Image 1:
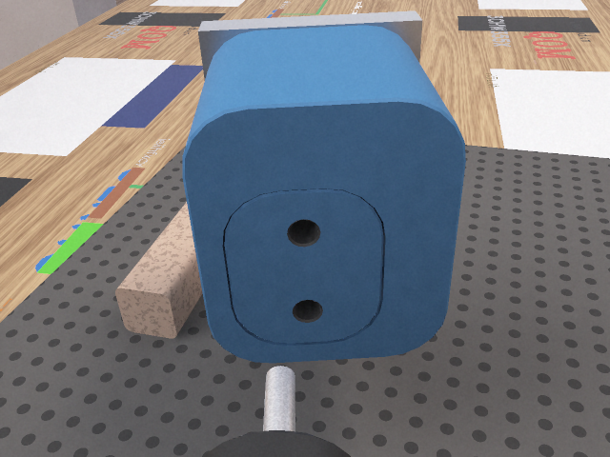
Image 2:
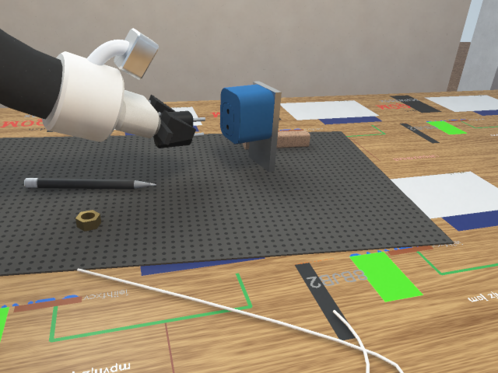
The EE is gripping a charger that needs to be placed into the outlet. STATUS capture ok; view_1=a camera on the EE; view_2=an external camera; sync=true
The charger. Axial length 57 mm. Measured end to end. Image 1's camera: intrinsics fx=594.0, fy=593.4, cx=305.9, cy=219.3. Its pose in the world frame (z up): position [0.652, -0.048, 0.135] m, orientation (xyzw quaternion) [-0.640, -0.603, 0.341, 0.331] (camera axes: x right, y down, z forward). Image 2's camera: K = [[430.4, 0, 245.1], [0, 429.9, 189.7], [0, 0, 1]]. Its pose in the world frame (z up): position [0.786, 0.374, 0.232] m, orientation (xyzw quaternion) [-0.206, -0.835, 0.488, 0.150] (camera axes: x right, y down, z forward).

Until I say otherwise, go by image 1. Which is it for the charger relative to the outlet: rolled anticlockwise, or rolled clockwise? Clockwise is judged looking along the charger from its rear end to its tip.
Clockwise
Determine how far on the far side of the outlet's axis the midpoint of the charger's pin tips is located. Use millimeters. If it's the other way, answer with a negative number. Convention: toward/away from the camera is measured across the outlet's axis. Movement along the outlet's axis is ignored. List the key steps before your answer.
Image 1: tip at [279, 417], outlet at [305, 274]
Image 2: tip at [204, 126], outlet at [227, 119]
Let g be the gap along the axis, d the offset away from image 1's camera, and s the offset to the right in image 1
s ≈ -5.4 mm
In image 1 it looks 22.5 mm out along the axis: 0.62 g + 0.78 d + 0.03 s = 22.5
In image 2 it looks 27.9 mm out along the axis: 0.9 g + 0.17 d - 0.41 s = 27.9
Solving: g = 27.1 mm, d = 7.5 mm
=> 7.5
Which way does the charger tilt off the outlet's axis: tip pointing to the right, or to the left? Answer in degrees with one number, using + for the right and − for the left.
1
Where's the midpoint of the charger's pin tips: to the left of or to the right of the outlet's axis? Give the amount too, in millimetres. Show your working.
Tip at [279, 417], outlet at [305, 274]
Gap along the axis ≈ 27.2 mm
Pushed straight in, it lands at [279, 304]
Its miss has a component of 27.6 px to the left
Scale that way ≈ 5.14 px/mm
Offset = 27.6 / 5.14 = 5.4 mm
=> 5.4 mm left
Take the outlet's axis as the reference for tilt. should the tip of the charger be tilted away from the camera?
no
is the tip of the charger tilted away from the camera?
yes
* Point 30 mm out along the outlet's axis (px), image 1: [313, 399]
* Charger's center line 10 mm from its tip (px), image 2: [196, 127]
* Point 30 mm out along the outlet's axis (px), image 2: [204, 122]
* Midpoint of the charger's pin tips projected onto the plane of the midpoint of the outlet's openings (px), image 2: [225, 123]
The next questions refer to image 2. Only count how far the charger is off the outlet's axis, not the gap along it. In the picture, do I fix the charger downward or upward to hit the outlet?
Fix it upward in the picture.
